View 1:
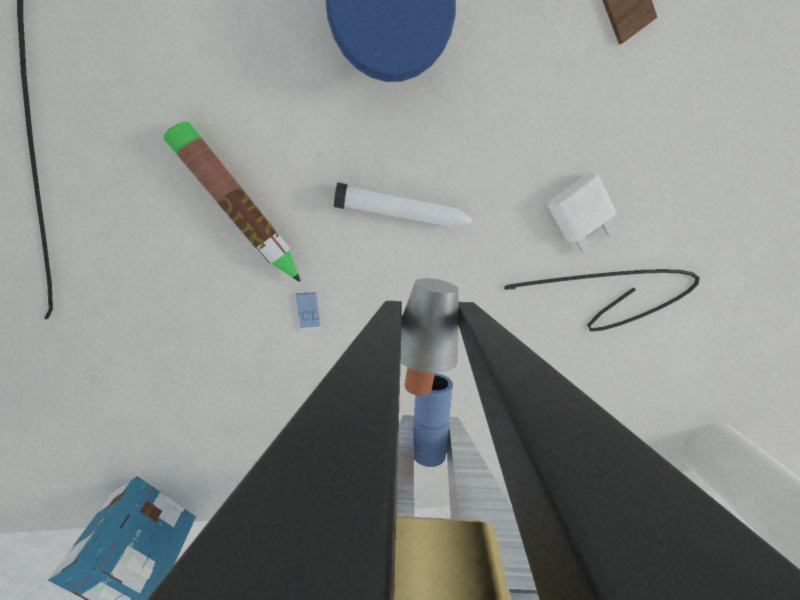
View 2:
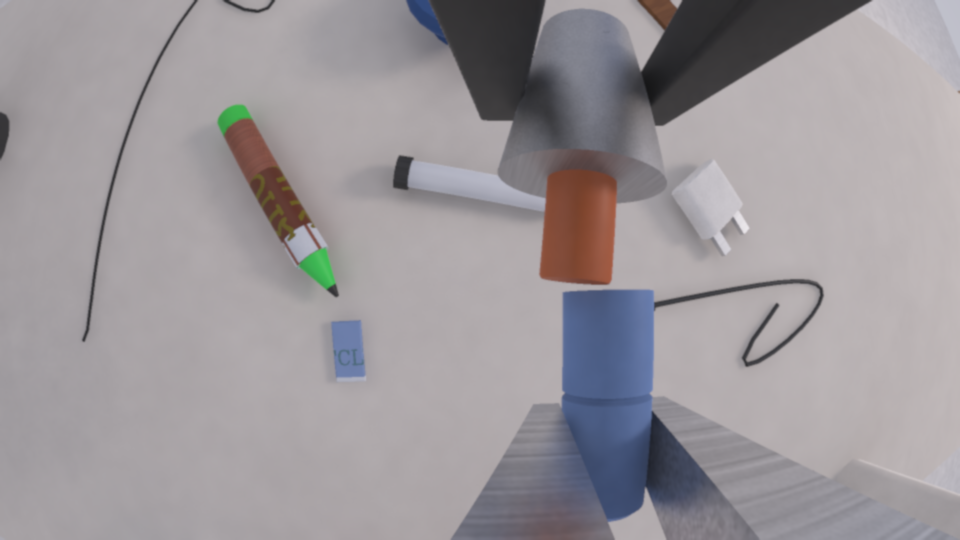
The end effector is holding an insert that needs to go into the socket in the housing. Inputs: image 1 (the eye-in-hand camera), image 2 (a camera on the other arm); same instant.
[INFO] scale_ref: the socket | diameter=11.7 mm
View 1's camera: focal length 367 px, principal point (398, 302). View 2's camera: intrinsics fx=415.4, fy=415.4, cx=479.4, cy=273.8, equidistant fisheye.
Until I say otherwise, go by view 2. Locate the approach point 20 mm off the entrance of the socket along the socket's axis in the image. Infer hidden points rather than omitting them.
(602, 176)
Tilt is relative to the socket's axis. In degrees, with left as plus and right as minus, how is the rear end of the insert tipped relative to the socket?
-6.0°
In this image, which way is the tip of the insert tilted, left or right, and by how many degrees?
Left, 6.0 degrees
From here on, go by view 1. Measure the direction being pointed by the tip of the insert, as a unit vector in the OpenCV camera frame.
[-0.14, 0.93, 0.35]
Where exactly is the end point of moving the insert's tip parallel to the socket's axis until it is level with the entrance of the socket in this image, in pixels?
(417, 390)
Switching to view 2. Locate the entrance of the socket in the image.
(608, 291)
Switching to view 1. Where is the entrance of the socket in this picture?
(434, 382)
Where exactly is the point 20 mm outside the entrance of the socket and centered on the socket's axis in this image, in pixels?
(437, 338)
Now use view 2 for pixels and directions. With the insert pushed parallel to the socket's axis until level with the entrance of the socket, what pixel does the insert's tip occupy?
(575, 290)
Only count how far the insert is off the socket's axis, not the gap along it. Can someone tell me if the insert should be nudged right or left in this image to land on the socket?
It should be nudged right.
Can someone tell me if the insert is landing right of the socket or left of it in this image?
It's landing left of it.
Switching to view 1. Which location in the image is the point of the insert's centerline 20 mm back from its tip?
(425, 343)
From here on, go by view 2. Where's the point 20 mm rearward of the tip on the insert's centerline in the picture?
(583, 154)
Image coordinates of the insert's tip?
(575, 281)
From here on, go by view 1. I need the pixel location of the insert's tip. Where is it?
(417, 388)
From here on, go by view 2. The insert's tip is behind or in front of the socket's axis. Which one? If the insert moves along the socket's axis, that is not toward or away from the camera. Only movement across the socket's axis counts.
In front
